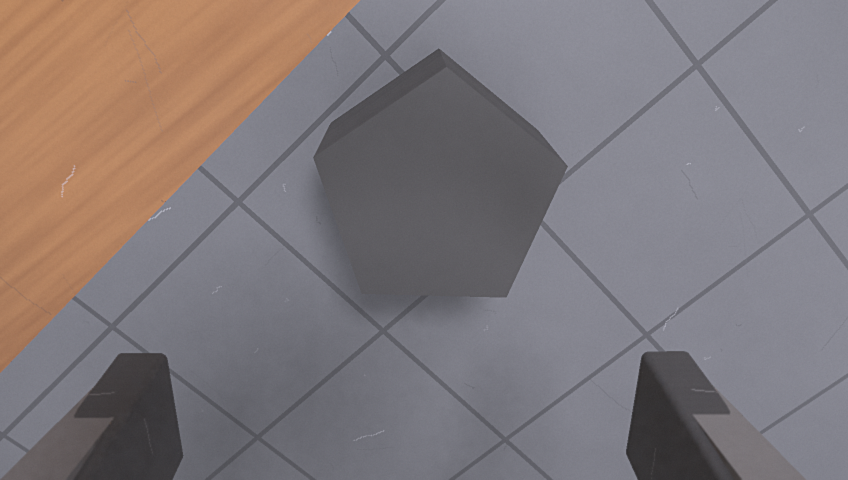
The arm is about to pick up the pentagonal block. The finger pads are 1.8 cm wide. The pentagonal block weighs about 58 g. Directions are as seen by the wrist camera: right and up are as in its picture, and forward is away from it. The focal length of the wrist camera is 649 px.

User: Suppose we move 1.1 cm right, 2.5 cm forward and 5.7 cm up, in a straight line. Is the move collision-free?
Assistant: Yes.

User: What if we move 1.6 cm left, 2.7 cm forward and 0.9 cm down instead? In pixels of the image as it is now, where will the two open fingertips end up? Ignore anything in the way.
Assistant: (149, 418) and (513, 416)

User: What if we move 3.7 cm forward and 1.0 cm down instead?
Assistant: (241, 407) and (578, 405)

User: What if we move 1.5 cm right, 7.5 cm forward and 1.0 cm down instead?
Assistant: (333, 372) and (599, 371)

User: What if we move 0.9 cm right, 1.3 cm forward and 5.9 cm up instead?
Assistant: (253, 61) and (659, 65)

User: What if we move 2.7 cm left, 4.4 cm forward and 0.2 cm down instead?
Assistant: (133, 364) and (456, 363)

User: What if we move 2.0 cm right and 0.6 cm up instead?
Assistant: (299, 368) and (753, 366)
